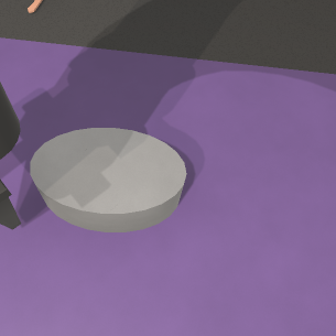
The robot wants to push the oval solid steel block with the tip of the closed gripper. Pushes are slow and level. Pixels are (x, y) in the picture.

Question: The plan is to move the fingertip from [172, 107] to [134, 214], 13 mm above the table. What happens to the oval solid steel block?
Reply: It slides, and turns clockwise by about 45° (seen from above).
